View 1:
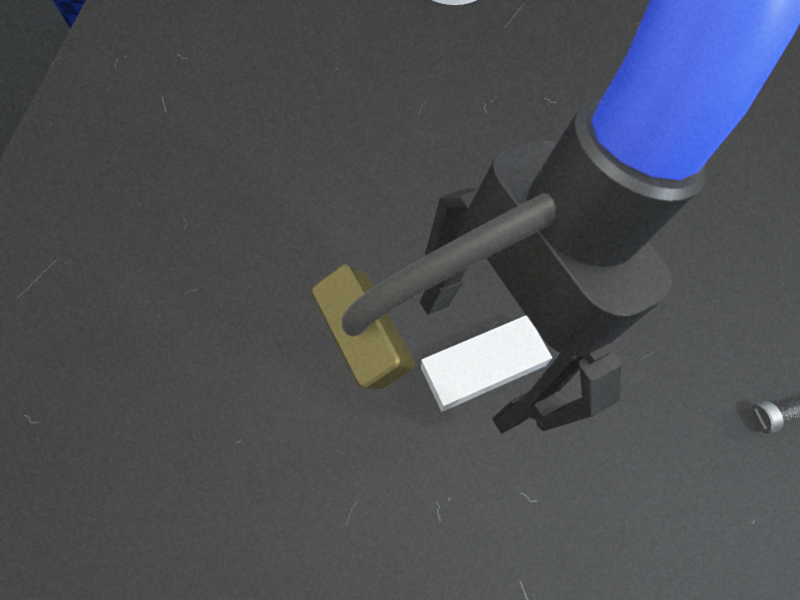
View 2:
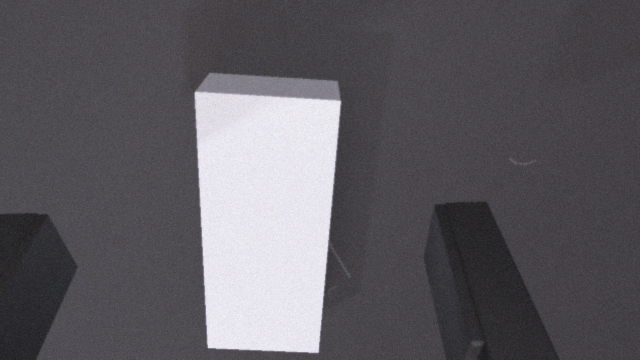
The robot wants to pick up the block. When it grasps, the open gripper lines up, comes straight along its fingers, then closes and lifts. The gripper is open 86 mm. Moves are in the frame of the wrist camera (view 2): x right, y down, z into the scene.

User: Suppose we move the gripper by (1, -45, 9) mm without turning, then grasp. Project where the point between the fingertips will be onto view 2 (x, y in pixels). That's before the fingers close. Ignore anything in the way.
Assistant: (254, 56)

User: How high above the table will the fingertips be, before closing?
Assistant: 21 mm

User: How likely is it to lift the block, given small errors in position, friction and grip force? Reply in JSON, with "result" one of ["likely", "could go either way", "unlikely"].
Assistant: {"result": "unlikely"}

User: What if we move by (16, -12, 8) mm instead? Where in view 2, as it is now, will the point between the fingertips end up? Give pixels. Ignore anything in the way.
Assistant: (312, 183)

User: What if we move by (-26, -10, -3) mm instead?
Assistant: (132, 192)
